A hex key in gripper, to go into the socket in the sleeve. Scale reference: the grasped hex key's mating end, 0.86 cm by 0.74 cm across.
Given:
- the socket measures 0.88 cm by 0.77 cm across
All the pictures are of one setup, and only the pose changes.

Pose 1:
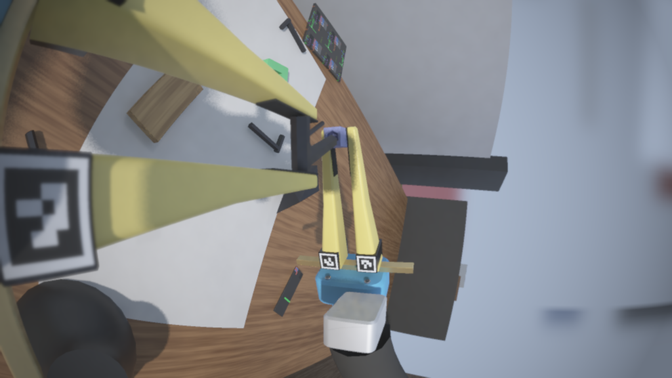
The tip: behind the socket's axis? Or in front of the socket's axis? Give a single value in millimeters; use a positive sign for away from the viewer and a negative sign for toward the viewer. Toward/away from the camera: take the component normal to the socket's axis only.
-2.4
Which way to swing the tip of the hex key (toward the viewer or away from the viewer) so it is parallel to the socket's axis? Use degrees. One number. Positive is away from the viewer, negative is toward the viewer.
-8
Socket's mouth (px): (332, 136)
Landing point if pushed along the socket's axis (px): (334, 141)
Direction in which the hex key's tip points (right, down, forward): [0.22, -0.33, 0.92]

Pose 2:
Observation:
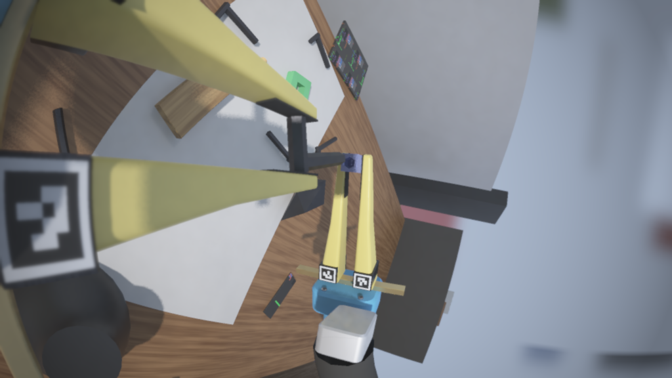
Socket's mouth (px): (349, 162)
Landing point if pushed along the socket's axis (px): (349, 160)
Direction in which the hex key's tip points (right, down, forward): [0.33, -0.14, 0.93]

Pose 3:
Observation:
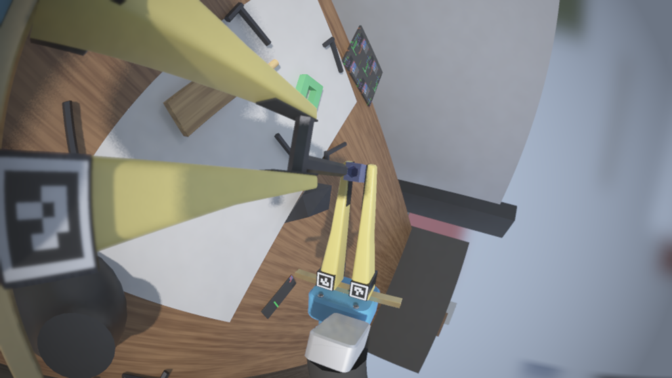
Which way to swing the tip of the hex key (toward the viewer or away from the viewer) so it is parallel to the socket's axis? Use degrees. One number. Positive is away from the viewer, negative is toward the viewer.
0
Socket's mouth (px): (352, 171)
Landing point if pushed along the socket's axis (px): (352, 171)
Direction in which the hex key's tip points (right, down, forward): [0.36, -0.01, 0.93]
